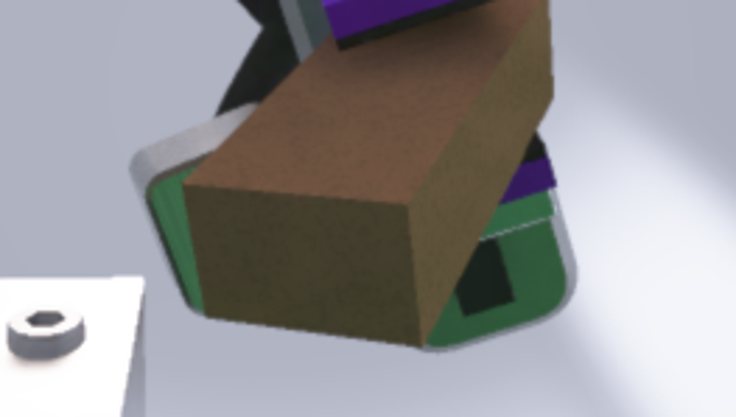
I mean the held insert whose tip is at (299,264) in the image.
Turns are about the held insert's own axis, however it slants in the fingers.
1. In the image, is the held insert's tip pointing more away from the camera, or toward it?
toward
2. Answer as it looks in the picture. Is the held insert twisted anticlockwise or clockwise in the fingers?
clockwise
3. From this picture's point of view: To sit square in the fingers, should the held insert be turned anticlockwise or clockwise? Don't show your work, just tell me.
anticlockwise
